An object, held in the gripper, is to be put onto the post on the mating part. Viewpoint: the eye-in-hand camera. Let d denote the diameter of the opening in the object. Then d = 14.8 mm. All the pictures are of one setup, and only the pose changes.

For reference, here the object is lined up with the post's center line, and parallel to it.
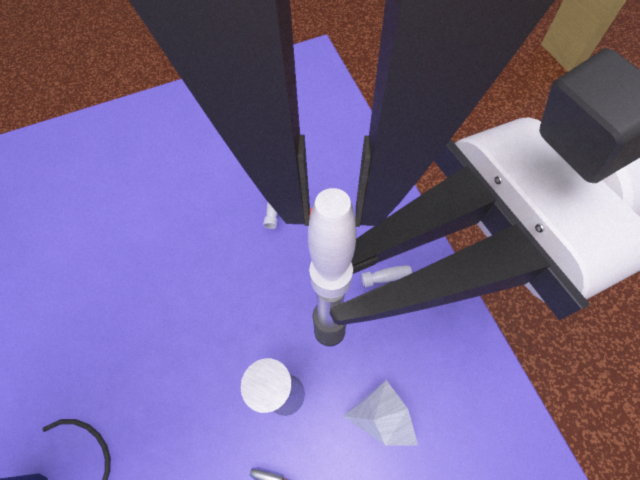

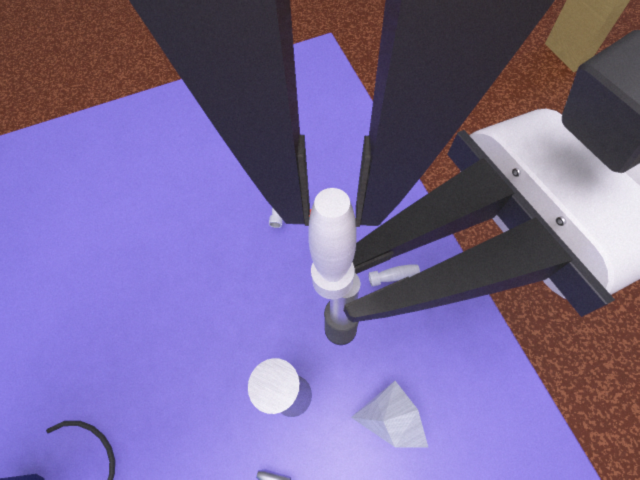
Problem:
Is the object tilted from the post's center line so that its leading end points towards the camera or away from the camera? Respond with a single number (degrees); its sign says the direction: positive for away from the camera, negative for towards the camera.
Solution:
0

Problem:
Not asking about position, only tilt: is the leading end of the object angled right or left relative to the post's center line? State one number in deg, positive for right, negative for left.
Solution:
1

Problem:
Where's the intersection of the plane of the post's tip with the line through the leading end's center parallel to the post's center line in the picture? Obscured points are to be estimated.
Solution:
(332, 283)

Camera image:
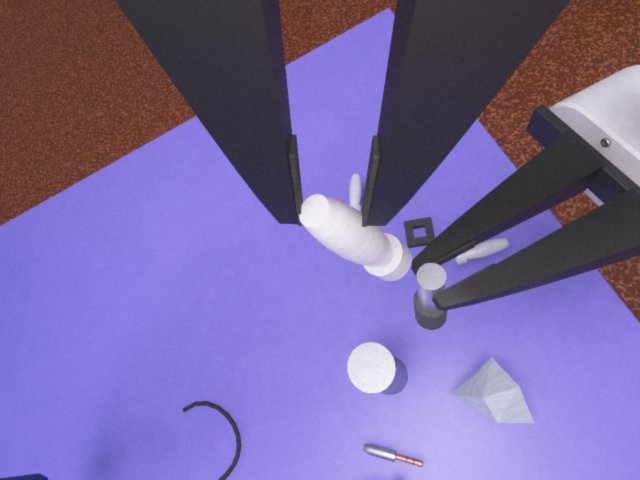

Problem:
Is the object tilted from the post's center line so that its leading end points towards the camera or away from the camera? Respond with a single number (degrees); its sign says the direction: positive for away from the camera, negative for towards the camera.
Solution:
4

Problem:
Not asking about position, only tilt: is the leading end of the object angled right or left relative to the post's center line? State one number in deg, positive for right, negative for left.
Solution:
18

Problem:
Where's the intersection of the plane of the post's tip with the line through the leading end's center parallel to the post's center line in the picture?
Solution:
(396, 280)

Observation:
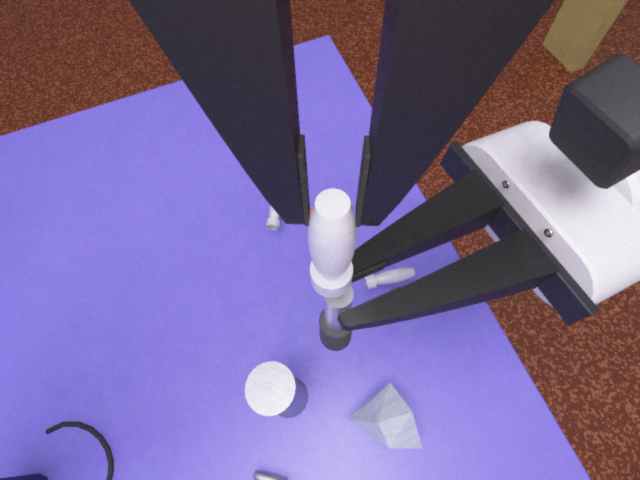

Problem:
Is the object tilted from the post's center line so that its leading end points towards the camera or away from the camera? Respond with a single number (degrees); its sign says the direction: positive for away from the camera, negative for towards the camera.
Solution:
0

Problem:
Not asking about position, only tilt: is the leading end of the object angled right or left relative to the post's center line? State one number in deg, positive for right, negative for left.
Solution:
0

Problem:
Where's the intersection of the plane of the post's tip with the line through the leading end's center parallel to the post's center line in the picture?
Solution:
(331, 287)

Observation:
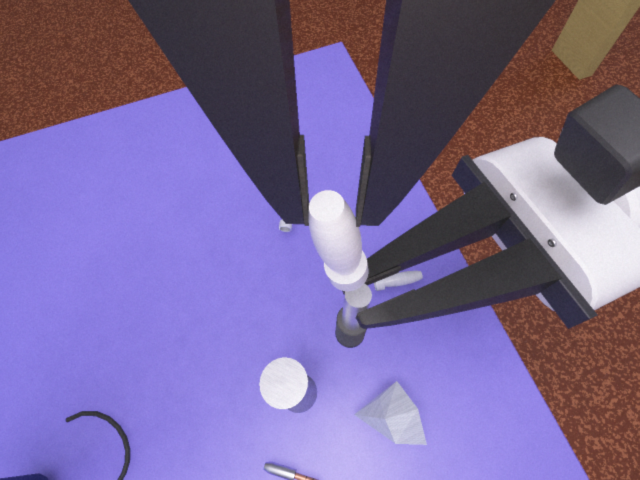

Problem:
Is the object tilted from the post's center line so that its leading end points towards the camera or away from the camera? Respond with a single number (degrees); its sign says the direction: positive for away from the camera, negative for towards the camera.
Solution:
5

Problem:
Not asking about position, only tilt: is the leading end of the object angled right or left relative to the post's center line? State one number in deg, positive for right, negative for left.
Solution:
8

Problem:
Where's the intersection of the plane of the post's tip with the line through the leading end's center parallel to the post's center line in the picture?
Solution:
(345, 293)

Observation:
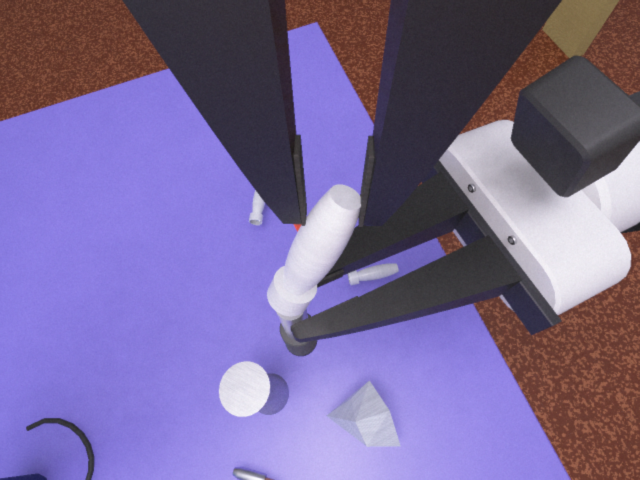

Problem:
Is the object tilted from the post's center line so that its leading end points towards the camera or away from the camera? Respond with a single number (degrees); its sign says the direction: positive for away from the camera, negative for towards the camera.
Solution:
-7

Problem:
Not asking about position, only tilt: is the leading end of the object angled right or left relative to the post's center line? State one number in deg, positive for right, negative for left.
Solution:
-25

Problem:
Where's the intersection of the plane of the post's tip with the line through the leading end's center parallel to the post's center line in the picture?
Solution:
(290, 305)

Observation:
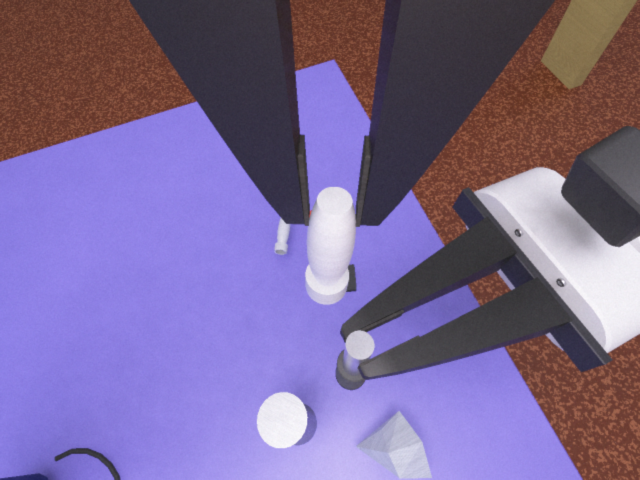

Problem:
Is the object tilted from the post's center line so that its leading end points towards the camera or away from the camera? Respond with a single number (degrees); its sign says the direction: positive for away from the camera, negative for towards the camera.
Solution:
-3

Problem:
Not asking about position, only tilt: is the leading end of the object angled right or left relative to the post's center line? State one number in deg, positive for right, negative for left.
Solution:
-2

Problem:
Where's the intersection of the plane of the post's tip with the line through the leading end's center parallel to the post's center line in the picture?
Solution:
(326, 307)
